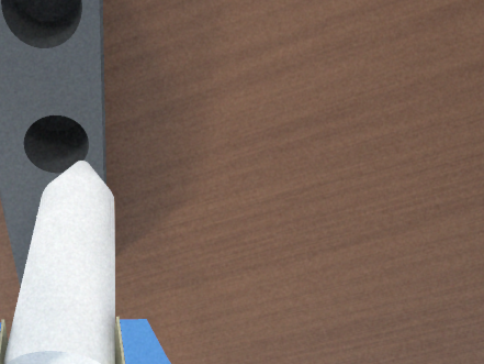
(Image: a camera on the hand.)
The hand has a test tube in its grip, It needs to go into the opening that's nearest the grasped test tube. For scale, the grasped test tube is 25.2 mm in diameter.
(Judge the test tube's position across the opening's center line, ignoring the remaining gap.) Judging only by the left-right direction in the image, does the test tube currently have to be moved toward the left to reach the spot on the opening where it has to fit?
Yes
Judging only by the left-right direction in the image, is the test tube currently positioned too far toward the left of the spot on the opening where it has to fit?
No
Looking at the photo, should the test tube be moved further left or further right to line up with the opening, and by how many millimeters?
Further left, 9.8 mm
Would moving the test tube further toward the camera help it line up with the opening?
Yes
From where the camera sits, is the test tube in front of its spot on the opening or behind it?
behind
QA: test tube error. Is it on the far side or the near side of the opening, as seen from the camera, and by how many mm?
Far side, 3.2 mm
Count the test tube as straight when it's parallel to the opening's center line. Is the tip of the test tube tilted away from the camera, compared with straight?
No
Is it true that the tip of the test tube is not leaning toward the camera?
No
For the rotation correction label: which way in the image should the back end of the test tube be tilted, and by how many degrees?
Right, 6.0°
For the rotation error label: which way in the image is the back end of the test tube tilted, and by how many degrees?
Left, 6.0°
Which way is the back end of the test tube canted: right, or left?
It's canted left.
